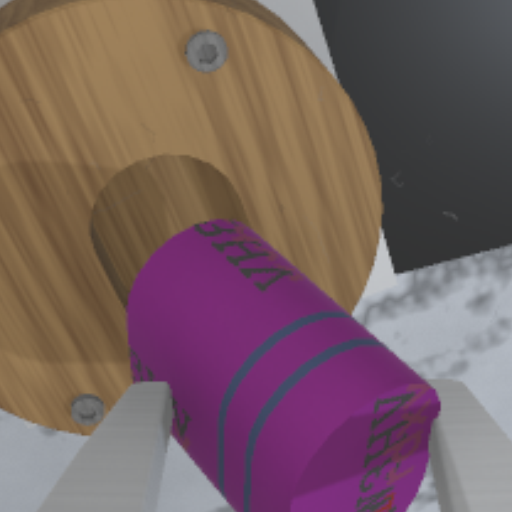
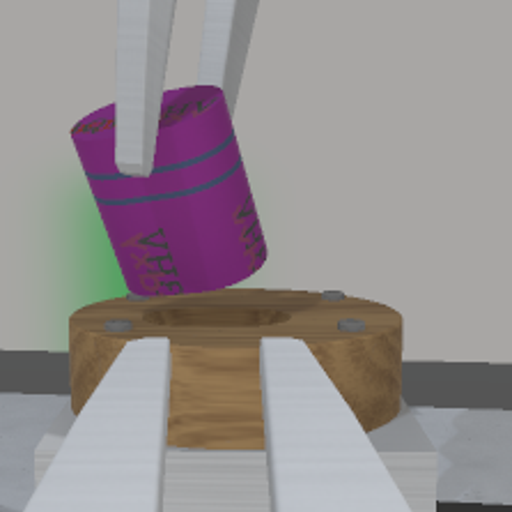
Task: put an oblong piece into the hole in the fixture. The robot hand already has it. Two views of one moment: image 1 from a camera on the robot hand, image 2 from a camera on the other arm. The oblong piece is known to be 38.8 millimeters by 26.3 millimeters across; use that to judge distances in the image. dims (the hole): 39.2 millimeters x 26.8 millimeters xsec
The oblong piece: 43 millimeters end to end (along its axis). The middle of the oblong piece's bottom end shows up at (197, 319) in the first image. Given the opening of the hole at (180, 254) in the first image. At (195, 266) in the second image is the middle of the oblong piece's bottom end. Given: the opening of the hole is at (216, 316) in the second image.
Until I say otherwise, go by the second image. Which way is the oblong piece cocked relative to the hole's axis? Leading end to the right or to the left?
Right

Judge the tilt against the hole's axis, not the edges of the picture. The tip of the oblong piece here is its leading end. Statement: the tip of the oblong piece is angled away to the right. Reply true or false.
true

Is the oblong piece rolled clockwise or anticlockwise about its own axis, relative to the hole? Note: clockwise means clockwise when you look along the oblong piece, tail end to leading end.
Clockwise

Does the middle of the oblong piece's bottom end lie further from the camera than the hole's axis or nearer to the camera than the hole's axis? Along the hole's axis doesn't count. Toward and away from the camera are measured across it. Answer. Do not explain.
Further

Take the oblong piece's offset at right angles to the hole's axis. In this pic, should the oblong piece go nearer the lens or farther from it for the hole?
Nearer

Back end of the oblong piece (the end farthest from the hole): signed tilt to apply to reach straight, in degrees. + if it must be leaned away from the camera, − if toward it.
20.8°

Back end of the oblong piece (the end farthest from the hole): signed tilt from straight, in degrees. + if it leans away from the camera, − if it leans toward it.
-20.8°
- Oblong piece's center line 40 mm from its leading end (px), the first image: (349, 475)
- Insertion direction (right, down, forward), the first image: [-0.21, -0.57, 0.79]
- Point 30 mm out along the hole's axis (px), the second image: (215, 201)
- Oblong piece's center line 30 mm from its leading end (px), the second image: (161, 162)
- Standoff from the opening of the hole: 13.1 mm
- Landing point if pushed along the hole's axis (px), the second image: (196, 316)
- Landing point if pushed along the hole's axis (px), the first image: (188, 279)

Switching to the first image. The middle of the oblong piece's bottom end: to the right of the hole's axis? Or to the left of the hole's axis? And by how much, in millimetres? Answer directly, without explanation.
Right, 0.4 mm

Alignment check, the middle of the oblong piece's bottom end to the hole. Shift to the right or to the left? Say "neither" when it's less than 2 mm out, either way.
neither
